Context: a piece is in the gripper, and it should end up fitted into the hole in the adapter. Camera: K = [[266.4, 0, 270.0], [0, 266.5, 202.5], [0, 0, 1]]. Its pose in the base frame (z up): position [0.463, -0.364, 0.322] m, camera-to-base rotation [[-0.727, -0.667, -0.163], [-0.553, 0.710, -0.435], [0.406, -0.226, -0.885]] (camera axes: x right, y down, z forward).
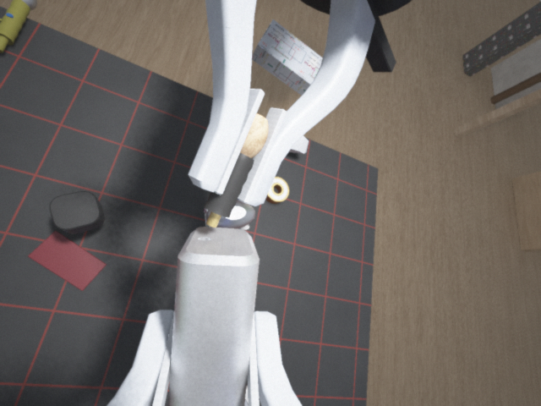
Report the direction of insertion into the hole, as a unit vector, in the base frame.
[-0.60, 0.71, -0.36]
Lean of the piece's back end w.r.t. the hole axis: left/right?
right
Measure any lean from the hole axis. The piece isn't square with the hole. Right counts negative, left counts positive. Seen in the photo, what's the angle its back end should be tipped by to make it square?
19°
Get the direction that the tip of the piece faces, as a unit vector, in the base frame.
[-0.31, 0.87, -0.39]
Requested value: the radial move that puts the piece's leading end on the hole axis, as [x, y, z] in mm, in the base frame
[1.1, 1.8, 1.6]
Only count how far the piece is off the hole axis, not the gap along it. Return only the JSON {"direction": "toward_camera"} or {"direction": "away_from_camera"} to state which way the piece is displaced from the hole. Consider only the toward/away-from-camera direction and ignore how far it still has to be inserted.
{"direction": "away_from_camera"}
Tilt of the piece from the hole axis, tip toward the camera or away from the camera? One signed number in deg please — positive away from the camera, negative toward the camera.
-1
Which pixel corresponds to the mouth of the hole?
(204, 238)
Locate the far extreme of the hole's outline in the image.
(205, 237)
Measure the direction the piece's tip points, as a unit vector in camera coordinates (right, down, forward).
[-0.41, 0.91, 0.02]
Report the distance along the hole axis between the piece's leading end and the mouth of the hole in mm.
4.0 mm
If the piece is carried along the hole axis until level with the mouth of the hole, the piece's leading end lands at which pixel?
(210, 237)
